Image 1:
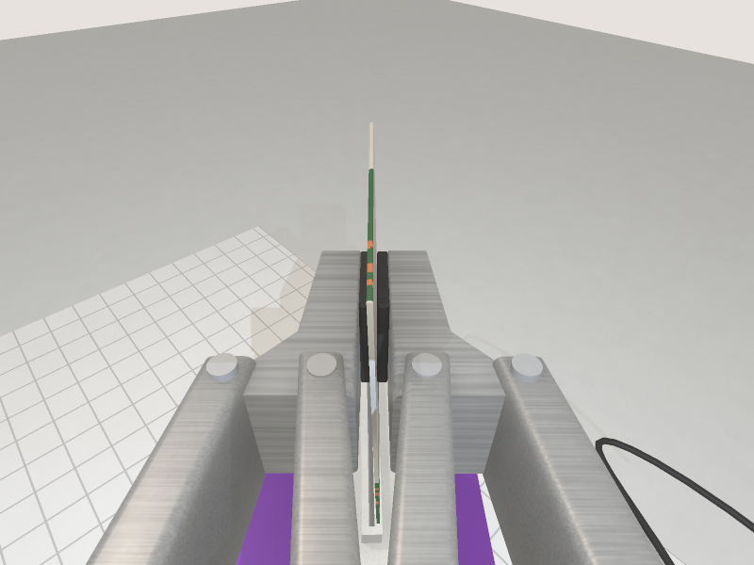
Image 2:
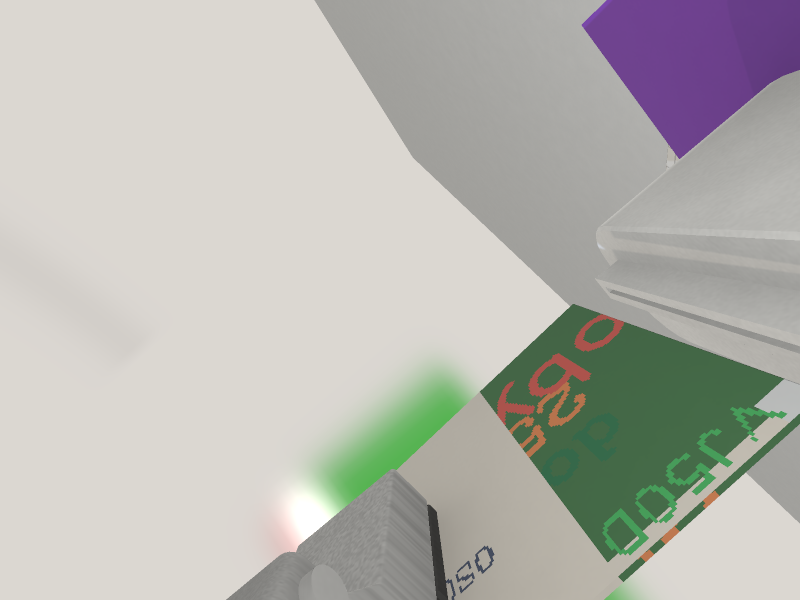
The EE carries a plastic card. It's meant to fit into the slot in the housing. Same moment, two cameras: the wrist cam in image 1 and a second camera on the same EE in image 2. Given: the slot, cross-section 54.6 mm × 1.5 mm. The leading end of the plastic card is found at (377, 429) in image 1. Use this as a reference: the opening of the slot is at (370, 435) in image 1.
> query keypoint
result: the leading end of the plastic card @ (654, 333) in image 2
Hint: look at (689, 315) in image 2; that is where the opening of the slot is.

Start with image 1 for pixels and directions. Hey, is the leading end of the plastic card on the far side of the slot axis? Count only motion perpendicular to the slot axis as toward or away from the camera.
no
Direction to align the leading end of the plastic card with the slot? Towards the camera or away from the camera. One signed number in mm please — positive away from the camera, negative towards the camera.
1.4
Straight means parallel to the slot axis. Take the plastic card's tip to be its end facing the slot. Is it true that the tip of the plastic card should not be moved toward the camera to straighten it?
No
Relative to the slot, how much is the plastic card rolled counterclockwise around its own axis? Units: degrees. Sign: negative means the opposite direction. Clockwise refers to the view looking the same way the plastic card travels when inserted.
-1
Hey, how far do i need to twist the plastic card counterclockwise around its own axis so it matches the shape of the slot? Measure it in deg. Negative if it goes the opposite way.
1
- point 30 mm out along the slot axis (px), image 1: (372, 378)
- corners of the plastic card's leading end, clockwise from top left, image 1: (376, 361), (378, 361), (379, 518), (376, 518)
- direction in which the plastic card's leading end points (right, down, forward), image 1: [0.02, 0.72, 0.70]
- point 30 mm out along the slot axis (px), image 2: (537, 436)
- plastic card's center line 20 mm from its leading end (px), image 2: (558, 423)
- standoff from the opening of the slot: 6.2 mm
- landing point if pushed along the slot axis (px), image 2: (687, 307)
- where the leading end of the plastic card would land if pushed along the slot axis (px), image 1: (377, 439)
